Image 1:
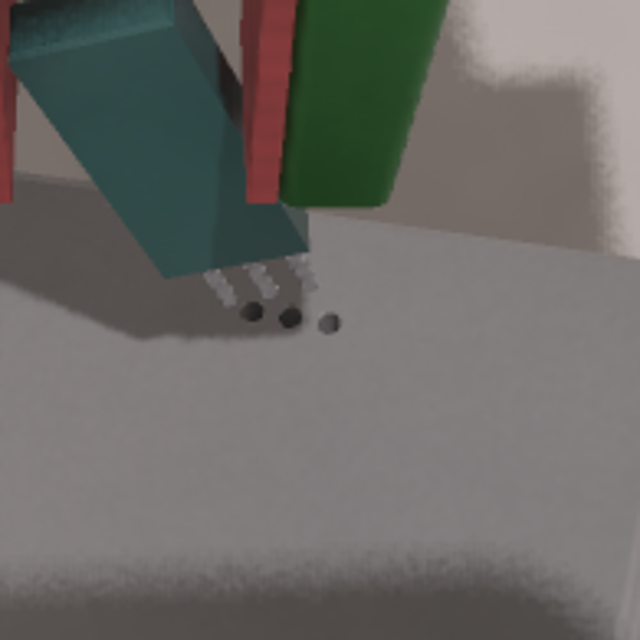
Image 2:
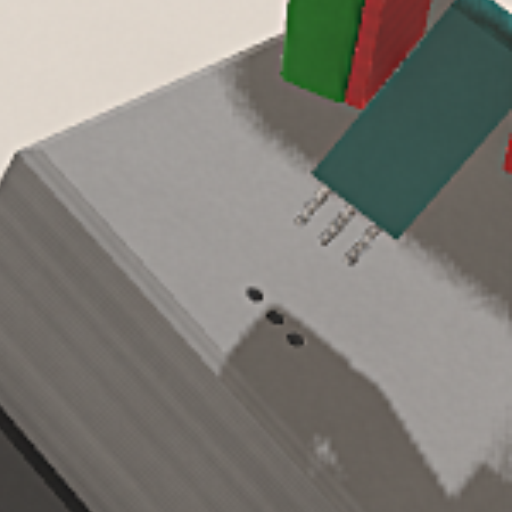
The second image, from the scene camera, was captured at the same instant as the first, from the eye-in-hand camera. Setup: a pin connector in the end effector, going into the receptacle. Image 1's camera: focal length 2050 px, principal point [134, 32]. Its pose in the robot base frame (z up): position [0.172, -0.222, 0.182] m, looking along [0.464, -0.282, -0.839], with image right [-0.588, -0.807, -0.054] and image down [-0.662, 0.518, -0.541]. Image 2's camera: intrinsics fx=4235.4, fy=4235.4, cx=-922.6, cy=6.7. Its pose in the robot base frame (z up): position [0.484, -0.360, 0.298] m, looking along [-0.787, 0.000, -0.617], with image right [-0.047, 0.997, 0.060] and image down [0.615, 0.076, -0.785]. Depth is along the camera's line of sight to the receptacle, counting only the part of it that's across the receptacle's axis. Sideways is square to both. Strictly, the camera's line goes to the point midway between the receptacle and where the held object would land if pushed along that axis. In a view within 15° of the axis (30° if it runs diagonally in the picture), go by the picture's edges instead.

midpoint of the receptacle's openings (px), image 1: [290, 316]

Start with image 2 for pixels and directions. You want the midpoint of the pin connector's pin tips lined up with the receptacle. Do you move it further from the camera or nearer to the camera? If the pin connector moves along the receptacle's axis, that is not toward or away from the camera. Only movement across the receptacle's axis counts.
nearer

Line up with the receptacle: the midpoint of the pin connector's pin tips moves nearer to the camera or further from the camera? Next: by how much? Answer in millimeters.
nearer, 2.6 mm

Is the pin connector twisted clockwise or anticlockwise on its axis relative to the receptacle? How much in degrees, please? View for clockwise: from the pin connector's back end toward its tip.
anticlockwise, 18°

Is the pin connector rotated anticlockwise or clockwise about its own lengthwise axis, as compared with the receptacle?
anticlockwise
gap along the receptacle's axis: 7.9 mm
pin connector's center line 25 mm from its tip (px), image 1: [123, 65]
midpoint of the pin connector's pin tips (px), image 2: [323, 241]
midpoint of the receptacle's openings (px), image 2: [275, 316]
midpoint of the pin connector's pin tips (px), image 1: [270, 291]
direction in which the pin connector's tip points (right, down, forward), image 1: [0.35, 0.55, 0.76]
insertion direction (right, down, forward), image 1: [0.26, 0.58, 0.78]
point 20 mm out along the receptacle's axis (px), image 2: [372, 168]
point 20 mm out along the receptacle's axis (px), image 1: [218, 147]

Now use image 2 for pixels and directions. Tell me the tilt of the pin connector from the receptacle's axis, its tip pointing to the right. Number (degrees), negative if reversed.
-5

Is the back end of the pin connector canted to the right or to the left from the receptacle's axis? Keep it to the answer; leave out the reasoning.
right
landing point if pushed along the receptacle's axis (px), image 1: [296, 352]
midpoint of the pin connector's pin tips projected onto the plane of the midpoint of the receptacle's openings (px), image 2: [286, 298]
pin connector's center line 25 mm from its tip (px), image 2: [475, 63]
